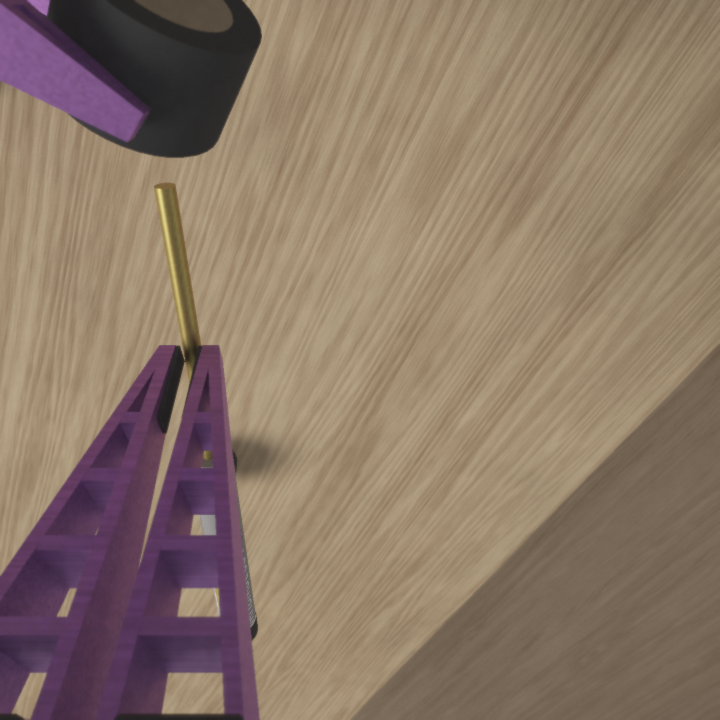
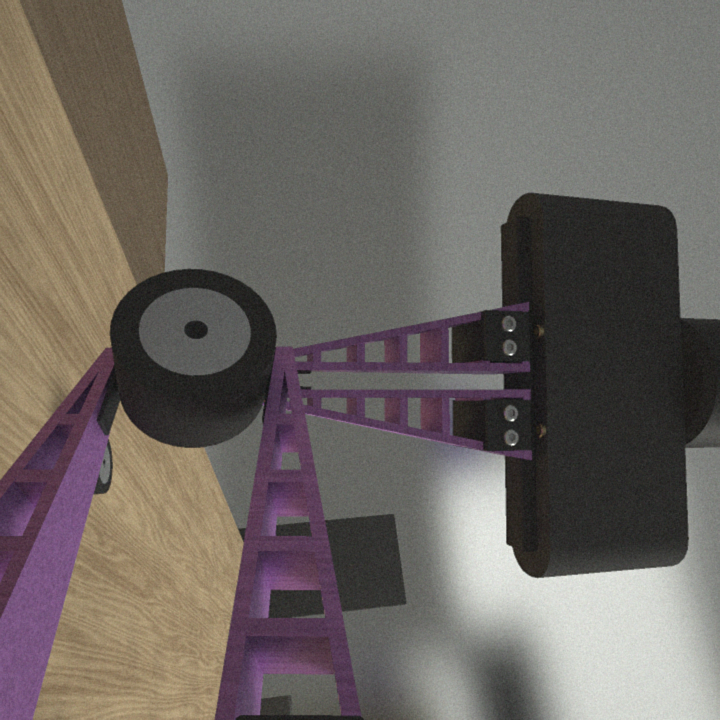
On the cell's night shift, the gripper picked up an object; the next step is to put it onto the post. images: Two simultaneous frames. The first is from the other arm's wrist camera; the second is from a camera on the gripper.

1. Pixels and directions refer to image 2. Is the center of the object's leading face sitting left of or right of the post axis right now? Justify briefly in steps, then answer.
Leading end at [194, 385], post at [213, 374]
Gap along the axis ≈ 15.8 mm
Pushed straight on, it lands at [210, 386]
Its miss has a component of 3.0 px left
Scale that way ≈ 3.91 px/mm
Offset = 3.0 / 3.91 = 0.8 mm
Answer: Left
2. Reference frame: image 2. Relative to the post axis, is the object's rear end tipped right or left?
Right
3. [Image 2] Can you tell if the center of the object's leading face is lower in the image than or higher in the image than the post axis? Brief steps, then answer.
Leading end at [194, 385], post at [213, 374]
Gap along the axis ≈ 15.8 mm
Pushed straight on, it lands at [210, 386]
Its miss has a component of 12.4 px down in the image
Scale that way ≈ 3.91 px/mm
Offset = 12.4 / 3.91 = 3.2 mm
Answer: Lower
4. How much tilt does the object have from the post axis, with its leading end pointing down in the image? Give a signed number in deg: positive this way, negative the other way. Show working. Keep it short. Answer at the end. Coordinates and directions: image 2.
Leading end at [194, 385]
20 mm back along its center line: [195, 334]
If it were straight, that would be at [167, 382]
The difference has a component of 49.3 px up in the image
At about 4.95 px/mm, that's 49.3 / 4.95 = 10.0 mm
Its rear end leans asin(10.0 / 20) = 30° that way, so its leading end points down in the image
Answer: 30
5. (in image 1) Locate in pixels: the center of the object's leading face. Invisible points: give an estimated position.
[134, 100]
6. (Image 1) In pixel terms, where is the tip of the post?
[164, 185]
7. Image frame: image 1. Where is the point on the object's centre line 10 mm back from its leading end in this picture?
[149, 52]
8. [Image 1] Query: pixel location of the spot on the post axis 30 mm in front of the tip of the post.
[135, 13]
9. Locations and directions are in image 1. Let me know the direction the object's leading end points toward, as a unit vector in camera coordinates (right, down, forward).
[-0.50, 0.58, 0.64]
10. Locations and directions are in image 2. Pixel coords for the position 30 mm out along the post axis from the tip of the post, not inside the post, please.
[180, 368]
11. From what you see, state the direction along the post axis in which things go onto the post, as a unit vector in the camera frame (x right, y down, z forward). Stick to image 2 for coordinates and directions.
[0.00, 0.07, 1.00]
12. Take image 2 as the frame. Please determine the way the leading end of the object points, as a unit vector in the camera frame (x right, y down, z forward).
[-0.23, 0.55, 0.80]
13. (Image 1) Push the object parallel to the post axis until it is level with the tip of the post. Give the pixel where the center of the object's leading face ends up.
[149, 184]
